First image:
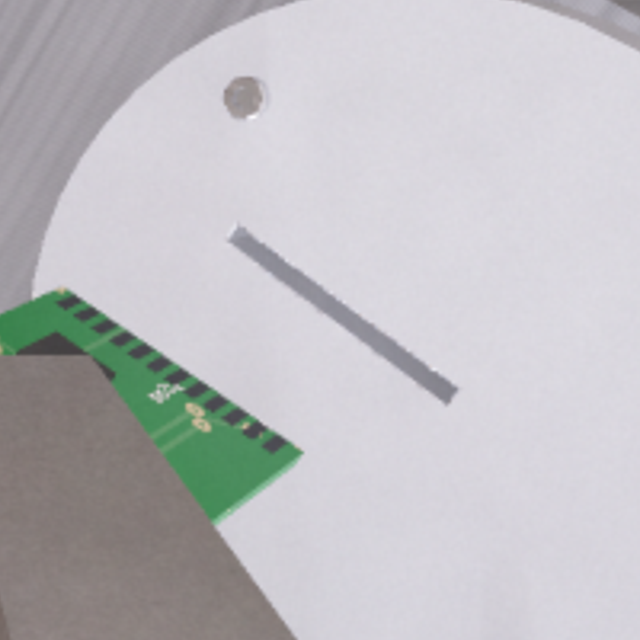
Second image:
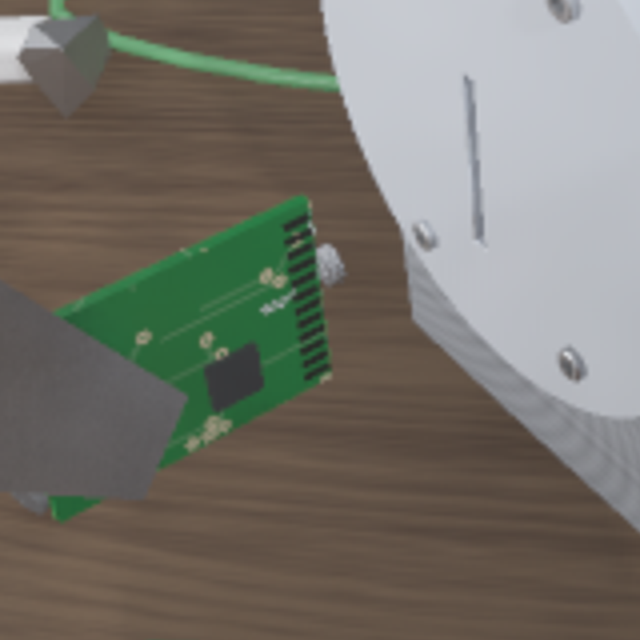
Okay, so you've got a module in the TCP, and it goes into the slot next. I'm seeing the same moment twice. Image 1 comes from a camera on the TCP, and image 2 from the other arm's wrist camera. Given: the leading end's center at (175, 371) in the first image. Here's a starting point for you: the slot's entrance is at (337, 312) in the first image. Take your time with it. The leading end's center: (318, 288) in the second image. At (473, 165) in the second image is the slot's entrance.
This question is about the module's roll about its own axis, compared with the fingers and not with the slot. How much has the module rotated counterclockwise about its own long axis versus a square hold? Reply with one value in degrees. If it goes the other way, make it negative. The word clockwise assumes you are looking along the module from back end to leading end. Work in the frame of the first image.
-3.5
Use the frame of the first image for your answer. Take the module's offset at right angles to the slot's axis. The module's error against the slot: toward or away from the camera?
Away
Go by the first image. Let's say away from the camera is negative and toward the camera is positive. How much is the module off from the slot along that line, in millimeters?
-5.0 mm
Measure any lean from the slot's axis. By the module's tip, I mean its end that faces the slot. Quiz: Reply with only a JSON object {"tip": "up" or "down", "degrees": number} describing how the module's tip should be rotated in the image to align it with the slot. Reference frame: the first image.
{"tip": "down", "degrees": 5.9}
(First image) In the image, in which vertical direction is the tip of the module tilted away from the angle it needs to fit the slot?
Up
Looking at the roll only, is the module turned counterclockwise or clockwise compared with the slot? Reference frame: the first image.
Counterclockwise
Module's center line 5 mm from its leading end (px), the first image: (150, 386)
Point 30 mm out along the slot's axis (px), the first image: (202, 356)
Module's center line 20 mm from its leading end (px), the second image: (172, 363)
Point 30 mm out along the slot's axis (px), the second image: (265, 268)
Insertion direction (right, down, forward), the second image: [0.78, -0.37, 0.51]
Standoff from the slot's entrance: 25.9 mm
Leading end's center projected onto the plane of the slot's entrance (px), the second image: (496, 197)
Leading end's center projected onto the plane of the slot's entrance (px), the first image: (292, 331)
